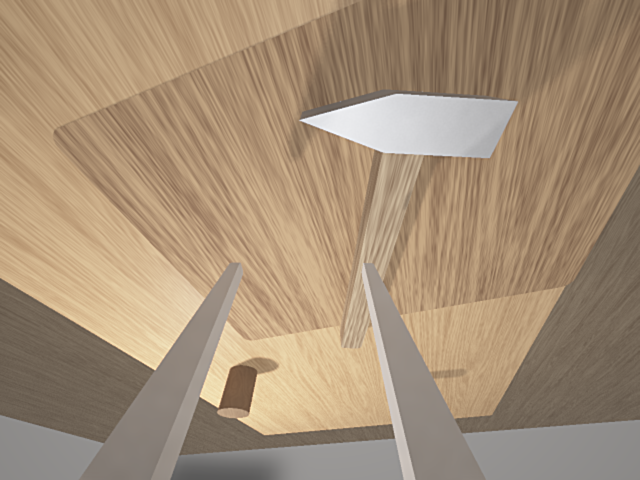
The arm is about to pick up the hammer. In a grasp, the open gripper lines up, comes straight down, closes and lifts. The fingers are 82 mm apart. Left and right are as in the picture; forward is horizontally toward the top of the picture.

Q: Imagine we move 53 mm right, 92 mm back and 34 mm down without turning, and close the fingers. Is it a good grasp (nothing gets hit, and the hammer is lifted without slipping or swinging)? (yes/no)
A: no

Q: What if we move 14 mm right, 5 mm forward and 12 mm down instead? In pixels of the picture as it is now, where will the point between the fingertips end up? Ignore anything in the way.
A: (322, 249)
